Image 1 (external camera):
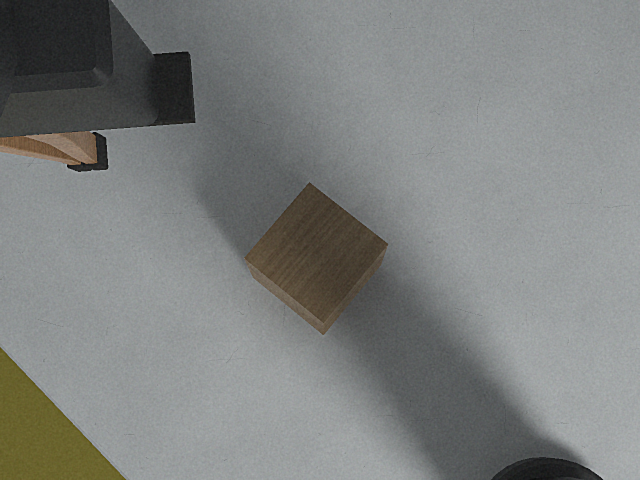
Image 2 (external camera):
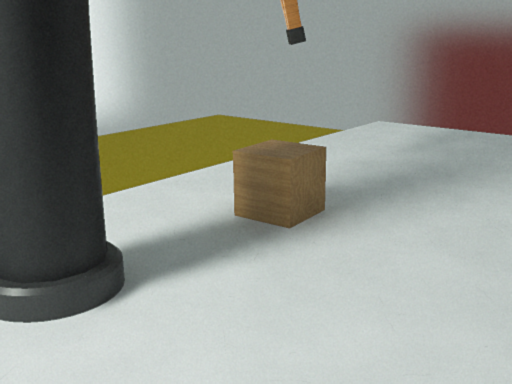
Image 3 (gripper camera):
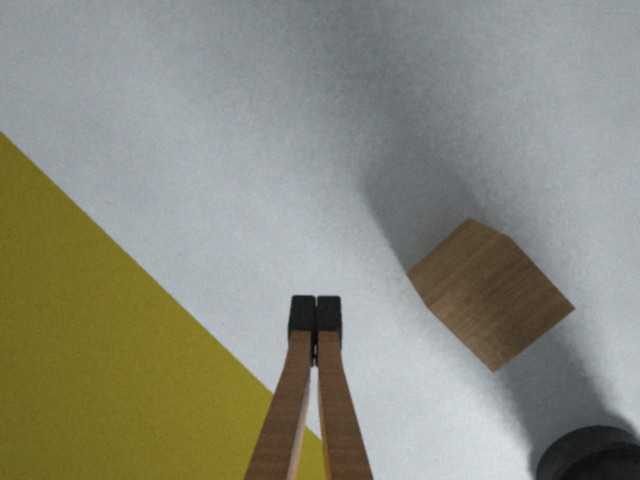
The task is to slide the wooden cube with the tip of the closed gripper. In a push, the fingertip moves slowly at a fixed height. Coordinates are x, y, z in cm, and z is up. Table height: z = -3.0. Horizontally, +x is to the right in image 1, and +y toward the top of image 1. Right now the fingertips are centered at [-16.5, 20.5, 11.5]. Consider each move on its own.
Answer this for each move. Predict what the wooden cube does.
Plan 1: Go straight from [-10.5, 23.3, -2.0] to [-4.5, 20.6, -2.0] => It slides, and turns clockwise by about 45° (seen from above).
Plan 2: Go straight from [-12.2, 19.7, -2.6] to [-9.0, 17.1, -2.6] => It slides, and turns counterclockwise by about 30° (seen from above).
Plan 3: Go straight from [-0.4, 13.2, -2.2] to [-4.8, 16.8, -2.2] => It slides along with almost no turn.
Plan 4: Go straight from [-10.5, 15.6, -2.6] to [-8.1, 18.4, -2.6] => It slides, and turns clockwise by about 30° (seen from above).
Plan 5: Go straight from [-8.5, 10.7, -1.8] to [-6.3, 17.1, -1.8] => It slides along with almost no turn.
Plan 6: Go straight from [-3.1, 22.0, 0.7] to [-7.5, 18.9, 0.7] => It slides, and turns counterclockwise by about 40° (seen from above).
